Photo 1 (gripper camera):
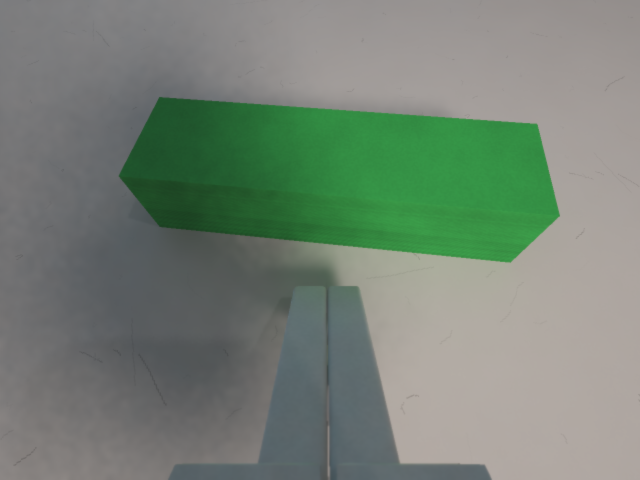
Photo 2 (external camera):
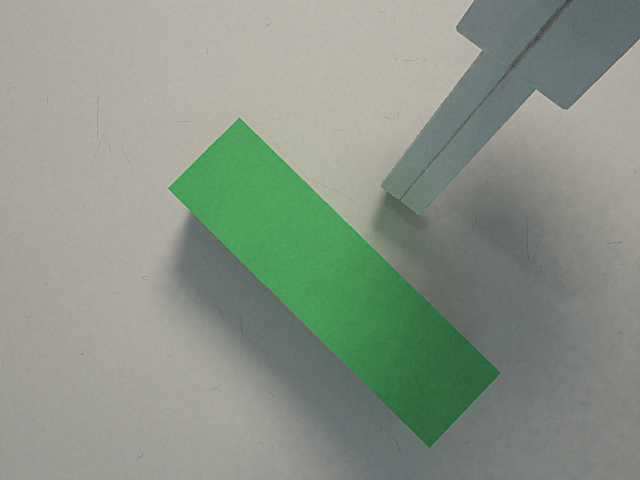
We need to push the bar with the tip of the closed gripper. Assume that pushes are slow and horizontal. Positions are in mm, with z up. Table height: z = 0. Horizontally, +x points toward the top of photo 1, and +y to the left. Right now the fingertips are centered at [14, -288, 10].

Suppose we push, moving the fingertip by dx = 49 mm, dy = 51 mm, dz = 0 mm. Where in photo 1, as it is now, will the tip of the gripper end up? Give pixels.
[194, 187]

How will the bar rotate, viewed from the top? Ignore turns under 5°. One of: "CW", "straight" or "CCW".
CW
